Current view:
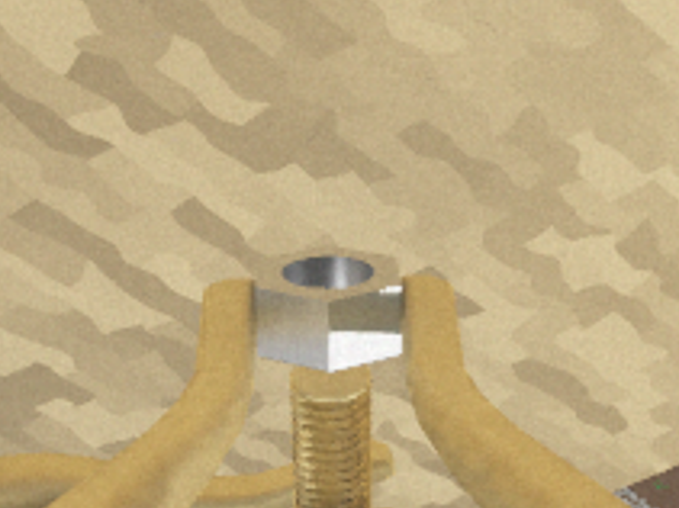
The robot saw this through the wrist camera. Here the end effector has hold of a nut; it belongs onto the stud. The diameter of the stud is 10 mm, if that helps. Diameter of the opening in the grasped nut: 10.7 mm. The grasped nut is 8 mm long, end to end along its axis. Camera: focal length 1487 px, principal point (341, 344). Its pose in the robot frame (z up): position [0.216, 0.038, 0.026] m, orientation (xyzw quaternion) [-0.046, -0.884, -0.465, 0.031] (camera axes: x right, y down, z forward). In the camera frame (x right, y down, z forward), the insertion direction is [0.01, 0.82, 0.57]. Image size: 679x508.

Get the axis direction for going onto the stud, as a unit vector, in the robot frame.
[0.07, 0.93, 0.35]
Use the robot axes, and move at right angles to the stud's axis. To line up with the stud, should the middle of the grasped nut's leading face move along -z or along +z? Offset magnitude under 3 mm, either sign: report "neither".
neither
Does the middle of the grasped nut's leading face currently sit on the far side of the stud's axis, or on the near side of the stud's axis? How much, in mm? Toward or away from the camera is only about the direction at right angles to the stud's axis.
near side, 2.1 mm
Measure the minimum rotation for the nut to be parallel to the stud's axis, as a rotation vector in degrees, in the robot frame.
[-12, 1, 1]
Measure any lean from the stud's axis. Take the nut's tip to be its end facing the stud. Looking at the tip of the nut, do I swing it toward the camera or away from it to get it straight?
Away
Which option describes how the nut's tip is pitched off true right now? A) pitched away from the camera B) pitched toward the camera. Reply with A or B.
B
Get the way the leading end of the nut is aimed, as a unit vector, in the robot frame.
[0.09, 0.84, 0.54]
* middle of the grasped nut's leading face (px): (329, 341)
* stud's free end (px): (330, 374)
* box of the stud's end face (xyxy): [290, 351, 370, 398]
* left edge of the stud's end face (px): (290, 375)
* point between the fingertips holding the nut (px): (328, 287)
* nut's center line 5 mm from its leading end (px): (328, 300)
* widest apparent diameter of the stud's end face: 80 px
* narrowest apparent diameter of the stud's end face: 47 px
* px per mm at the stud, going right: 8.4
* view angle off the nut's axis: 67 deg
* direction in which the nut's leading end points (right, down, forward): [0.01, 0.92, 0.39]
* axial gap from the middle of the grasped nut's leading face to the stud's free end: 6.2 mm
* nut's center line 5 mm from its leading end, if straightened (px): (328, 304)
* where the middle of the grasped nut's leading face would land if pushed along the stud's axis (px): (329, 384)
